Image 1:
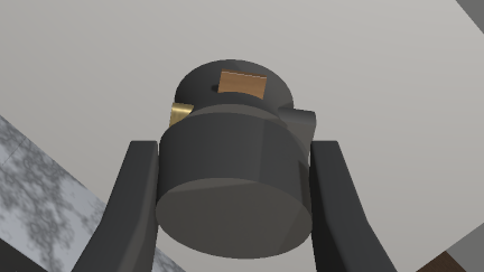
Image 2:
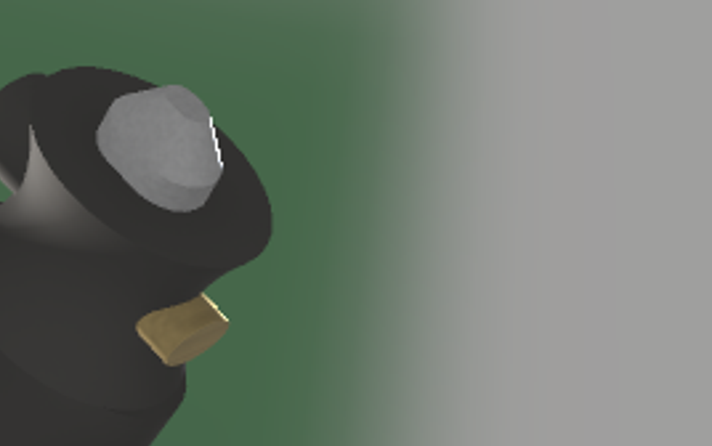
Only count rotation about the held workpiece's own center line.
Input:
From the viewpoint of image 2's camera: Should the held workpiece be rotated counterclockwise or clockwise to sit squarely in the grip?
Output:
Clockwise
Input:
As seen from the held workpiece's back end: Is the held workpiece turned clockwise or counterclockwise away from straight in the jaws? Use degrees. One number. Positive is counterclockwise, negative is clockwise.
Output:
-9
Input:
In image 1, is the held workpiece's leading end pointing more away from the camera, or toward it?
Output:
Away
